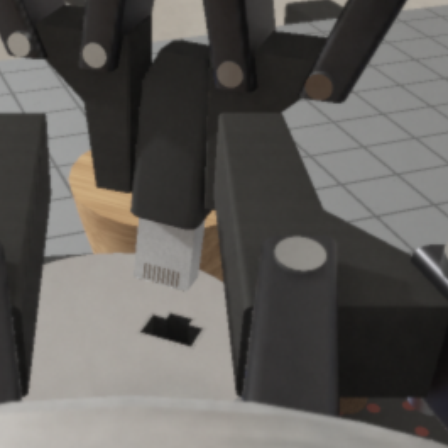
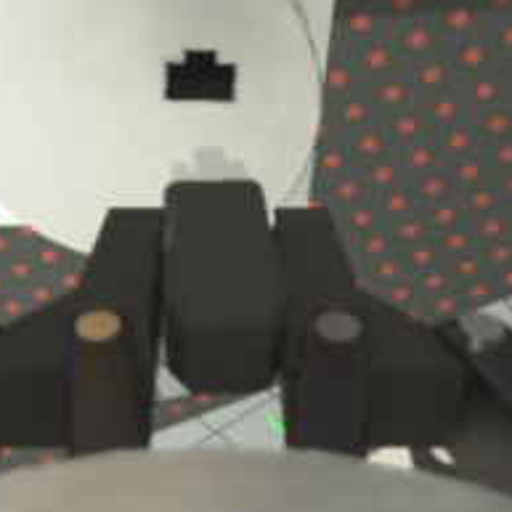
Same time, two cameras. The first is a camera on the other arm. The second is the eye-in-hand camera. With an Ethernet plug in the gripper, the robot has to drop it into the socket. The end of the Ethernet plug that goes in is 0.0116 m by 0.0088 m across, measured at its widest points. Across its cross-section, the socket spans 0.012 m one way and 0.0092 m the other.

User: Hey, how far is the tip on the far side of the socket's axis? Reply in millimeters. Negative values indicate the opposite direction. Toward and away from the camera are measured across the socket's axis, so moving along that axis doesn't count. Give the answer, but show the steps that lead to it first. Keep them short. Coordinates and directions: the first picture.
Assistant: The first picture: tip at (165, 277), socket at (171, 330)
The second picture: tip at (208, 179), socket at (200, 82)
Let g be the gap along the axis, d the offset away from the first picture's camera, and s the offset to the right in the first picture
s ≈ -1.5 mm
In the first picture it looks 10.5 mm out along the axis: 0.79 g + 0.61 d = 10.5
In the second picture it looks 15.0 mm out along the axis: 0.42 g - 0.85 d - 0.31 s = 15.0
Solving: g = 19.2 mm, d = -7.6 mm
Answer: -7.6
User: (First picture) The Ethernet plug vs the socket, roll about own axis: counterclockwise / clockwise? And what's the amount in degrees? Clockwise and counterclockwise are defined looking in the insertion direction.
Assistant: 2 deg counterclockwise
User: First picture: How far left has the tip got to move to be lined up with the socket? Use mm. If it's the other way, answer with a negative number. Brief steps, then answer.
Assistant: Tip at (165, 277), socket at (171, 330)
Gap along the axis ≈ 19.3 mm
Pushed straight in, it lands at (163, 352)
Its miss has a component of 7.1 px left
Scale that way ≈ 4.62 px/mm
Offset = 7.1 / 4.62 = 1.5 mm
Answer: -1.5
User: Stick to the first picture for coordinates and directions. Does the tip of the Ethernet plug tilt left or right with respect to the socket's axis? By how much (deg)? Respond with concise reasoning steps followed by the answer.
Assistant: Tip at (165, 277)
30 mm back along its center line: (181, 139)
If it were straight, that would be at (169, 145)
The difference has a component of 12.1 px right
At about 5.31 px/mm, that's 12.1 / 5.31 = 2.3 mm
Its tail end leans asin(2.3 / 30) = 4° that way, so its tip points left
Answer: 4 deg left
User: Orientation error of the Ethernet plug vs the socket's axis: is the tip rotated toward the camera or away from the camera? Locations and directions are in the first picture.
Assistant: Toward
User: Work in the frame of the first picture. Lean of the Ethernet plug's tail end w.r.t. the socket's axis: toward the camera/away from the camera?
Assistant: Away
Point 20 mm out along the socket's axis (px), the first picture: (173, 254)
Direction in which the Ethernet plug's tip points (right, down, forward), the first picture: [-0.09, 0.90, 0.42]
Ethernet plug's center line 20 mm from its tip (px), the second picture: (214, 239)
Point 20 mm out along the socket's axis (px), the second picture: (200, 138)
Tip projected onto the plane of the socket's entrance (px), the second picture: (207, 122)
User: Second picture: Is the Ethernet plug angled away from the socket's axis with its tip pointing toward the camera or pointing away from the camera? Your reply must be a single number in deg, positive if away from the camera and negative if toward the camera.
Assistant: 7
